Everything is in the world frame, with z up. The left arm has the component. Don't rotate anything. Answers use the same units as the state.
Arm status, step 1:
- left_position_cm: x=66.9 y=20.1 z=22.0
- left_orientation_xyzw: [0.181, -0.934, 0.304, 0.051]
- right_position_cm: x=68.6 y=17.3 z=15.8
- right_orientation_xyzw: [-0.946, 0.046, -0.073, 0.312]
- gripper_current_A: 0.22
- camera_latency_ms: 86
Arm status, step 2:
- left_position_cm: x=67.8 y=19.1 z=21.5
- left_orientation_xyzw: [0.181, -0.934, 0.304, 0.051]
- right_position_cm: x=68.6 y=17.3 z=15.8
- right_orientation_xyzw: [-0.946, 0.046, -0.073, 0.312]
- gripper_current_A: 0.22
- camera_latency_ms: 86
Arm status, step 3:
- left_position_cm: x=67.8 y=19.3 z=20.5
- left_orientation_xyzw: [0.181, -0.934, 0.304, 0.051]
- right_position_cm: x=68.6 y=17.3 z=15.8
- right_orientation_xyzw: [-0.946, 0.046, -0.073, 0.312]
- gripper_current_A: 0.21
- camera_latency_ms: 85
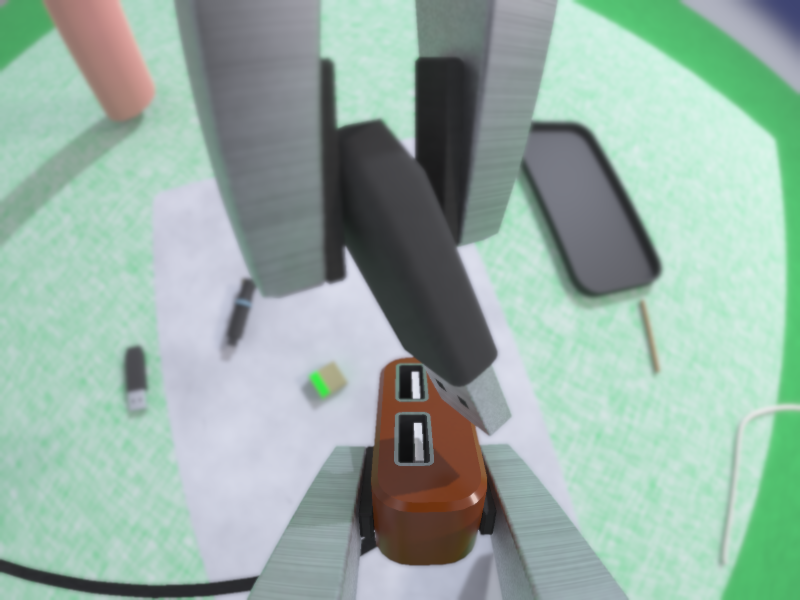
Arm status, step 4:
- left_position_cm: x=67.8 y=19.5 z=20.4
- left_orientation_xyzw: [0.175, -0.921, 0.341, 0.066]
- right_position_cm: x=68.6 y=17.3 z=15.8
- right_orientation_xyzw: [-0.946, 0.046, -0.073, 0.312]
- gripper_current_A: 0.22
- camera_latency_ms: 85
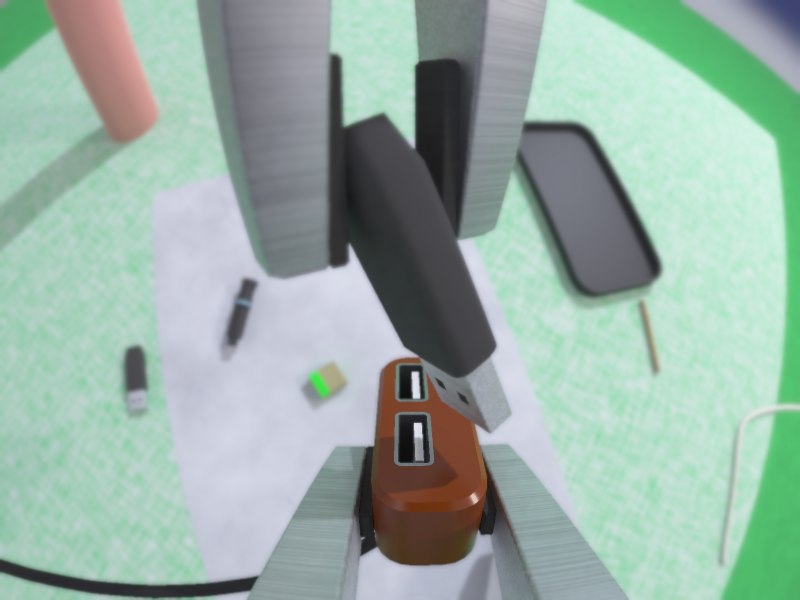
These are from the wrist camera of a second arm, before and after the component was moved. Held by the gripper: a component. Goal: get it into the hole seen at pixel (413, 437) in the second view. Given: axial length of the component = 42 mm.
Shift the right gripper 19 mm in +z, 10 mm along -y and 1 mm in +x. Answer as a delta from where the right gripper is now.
x=0.1 y=-1.0 z=1.9
